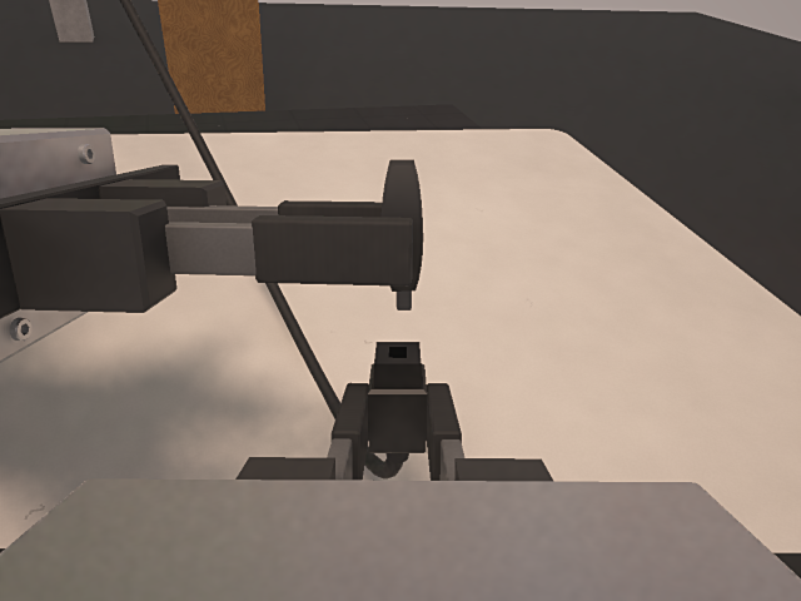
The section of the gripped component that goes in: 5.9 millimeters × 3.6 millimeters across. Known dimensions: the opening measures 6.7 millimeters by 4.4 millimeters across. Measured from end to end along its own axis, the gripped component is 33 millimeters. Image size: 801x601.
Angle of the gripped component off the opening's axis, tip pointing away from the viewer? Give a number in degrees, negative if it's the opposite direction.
3

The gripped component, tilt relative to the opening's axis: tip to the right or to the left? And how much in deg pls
Right, 1 degree

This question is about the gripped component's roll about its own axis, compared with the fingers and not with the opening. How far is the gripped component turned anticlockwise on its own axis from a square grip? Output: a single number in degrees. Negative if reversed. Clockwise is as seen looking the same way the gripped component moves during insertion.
3

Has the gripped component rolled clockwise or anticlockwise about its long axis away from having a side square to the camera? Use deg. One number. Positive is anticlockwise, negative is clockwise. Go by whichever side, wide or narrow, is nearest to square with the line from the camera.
-1

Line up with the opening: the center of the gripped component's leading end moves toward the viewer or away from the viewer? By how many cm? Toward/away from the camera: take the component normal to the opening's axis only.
Away, 0.3 cm
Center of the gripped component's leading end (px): (404, 306)
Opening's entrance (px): (397, 352)
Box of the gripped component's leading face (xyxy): [397, 302, 410, 310]
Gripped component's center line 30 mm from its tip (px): (401, 177)
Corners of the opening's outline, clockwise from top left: (389, 346), (406, 346), (406, 357), (388, 357)
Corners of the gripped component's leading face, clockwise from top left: (398, 302), (410, 302), (410, 310), (397, 310)
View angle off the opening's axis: 66 degrees
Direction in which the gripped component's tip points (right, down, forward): [0.02, 0.93, 0.37]

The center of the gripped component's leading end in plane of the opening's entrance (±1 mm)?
No
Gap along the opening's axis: 1.3 cm
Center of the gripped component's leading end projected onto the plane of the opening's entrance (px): (404, 357)
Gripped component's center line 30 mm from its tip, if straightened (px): (405, 176)
